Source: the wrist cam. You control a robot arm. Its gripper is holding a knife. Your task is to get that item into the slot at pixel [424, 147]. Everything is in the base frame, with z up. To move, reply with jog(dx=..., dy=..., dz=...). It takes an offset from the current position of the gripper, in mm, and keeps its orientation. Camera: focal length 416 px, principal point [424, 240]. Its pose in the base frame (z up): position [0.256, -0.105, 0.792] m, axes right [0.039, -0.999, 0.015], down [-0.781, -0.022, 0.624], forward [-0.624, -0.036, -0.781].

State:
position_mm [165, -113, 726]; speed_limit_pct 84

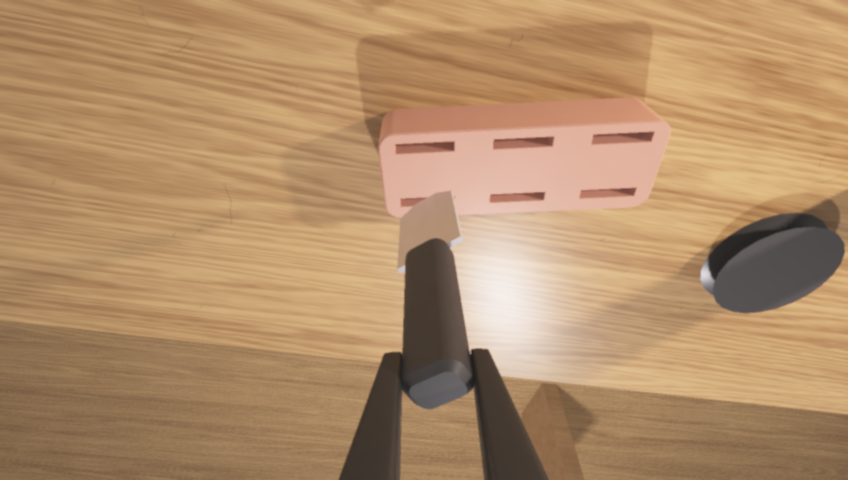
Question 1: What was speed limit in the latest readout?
84%
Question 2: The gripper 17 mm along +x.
jog(dx=17, dy=0, dz=0)
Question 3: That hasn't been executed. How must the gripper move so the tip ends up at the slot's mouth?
jog(dx=13, dy=1, dz=-27)
